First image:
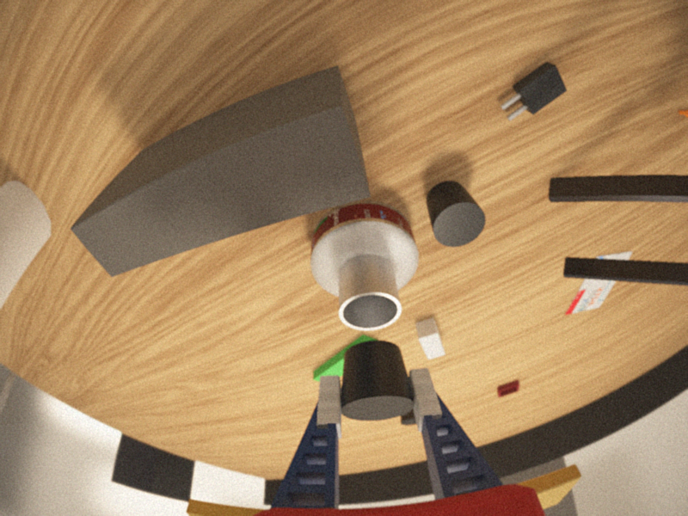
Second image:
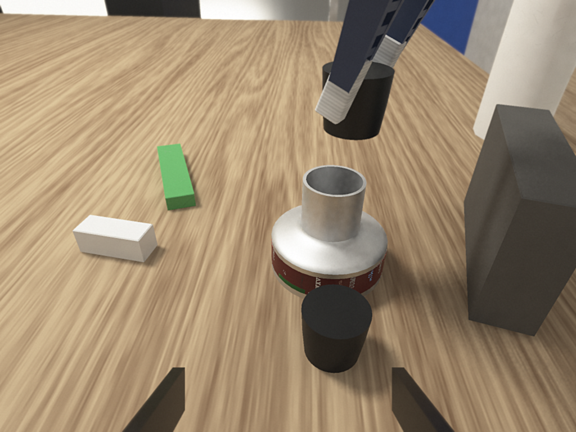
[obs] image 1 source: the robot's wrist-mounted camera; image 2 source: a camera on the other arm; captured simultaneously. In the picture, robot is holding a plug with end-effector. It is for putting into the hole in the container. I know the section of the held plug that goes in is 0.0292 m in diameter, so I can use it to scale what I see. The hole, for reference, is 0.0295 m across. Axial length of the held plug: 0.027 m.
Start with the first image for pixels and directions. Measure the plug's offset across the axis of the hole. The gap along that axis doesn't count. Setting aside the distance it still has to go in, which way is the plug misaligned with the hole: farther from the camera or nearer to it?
Nearer
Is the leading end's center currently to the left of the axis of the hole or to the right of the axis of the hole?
Left
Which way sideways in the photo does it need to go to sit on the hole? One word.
right
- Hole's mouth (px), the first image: (370, 312)
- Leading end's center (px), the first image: (372, 355)
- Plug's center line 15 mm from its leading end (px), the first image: (375, 384)
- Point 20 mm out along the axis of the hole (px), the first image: (373, 344)
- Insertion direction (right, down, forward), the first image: [-0.03, -0.68, 0.73]
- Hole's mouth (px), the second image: (334, 179)
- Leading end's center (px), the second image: (351, 128)
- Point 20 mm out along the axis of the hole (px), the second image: (338, 144)
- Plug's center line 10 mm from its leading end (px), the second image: (353, 107)
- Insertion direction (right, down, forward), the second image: [-0.02, 0.81, 0.58]
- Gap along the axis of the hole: 29 mm
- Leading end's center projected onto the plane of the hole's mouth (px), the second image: (345, 181)
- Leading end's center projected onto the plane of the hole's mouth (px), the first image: (367, 306)
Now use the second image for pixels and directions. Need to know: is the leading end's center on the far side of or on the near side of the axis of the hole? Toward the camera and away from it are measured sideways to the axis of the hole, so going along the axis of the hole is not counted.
Near side
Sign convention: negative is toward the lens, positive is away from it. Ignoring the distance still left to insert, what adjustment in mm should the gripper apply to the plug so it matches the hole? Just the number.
1
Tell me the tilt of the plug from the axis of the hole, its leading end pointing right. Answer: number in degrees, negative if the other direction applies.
0
